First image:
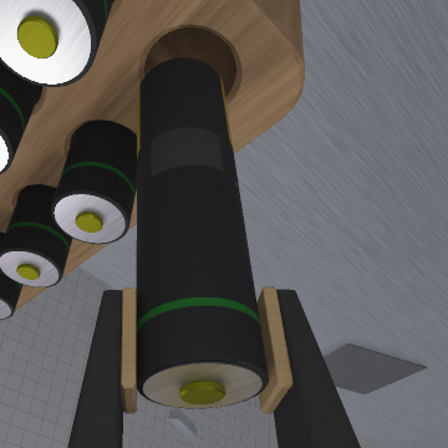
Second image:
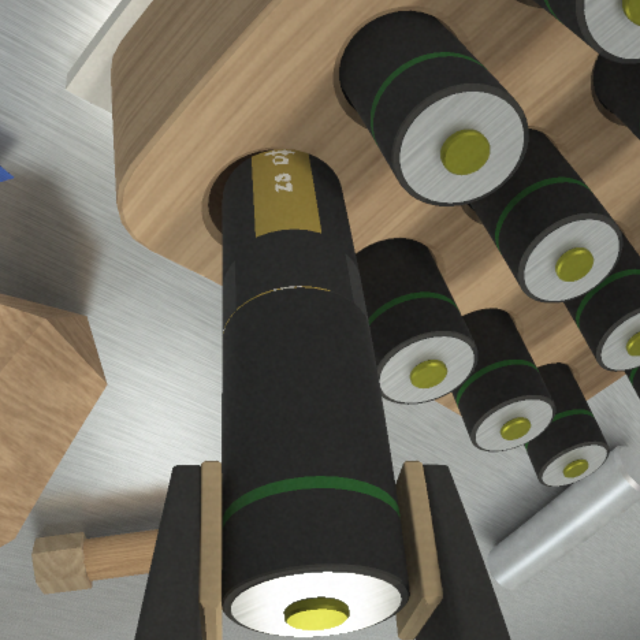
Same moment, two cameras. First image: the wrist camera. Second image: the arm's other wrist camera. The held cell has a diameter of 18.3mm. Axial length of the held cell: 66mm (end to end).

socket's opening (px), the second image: (269, 204)
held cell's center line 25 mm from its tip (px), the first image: (186, 182)
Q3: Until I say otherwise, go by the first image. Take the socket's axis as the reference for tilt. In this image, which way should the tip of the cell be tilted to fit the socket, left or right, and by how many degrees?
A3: Right, 8 degrees
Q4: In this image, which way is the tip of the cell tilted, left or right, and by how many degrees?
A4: Left, 8 degrees
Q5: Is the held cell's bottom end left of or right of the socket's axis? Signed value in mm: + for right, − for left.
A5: -1.2
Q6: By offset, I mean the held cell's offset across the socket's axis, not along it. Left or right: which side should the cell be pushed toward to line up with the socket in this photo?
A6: right
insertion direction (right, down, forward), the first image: [0.14, -0.84, 0.53]
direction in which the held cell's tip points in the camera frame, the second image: [0.00, -0.85, 0.53]
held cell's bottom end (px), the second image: (282, 198)
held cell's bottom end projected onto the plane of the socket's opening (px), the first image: (181, 89)
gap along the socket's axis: 2.7 mm
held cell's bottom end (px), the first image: (180, 97)
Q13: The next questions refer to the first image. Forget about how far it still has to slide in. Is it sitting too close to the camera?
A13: No
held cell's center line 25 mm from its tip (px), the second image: (293, 310)
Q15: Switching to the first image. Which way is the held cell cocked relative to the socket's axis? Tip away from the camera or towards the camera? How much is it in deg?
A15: 1° away
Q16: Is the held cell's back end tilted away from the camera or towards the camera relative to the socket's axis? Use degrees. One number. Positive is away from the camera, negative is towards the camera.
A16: -1
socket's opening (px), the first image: (189, 76)
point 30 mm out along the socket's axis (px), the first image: (174, 178)
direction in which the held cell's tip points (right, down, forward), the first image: [0.00, -0.85, 0.53]
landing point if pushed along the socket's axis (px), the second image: (279, 188)
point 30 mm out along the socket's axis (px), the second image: (312, 339)
